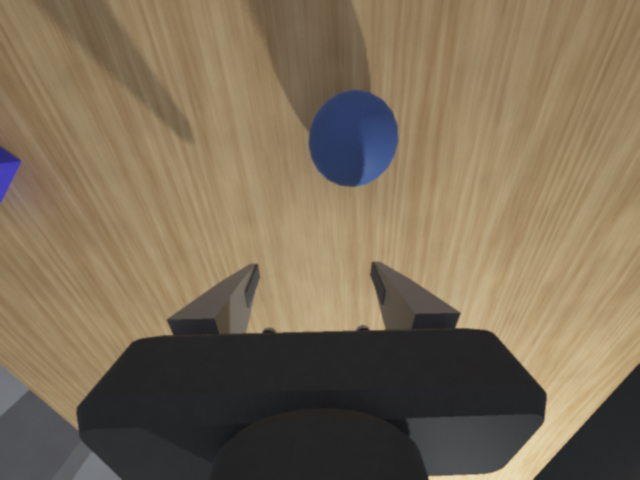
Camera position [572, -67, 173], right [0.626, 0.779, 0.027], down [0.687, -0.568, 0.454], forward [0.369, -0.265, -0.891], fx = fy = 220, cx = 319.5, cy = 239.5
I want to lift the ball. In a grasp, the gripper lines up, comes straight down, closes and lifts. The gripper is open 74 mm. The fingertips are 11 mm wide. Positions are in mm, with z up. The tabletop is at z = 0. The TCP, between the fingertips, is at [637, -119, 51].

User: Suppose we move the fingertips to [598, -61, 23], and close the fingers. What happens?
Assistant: It's held firmly, and lifts cleanly.

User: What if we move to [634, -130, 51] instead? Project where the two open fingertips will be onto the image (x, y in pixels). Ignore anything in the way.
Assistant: [244, 275] and [354, 273]
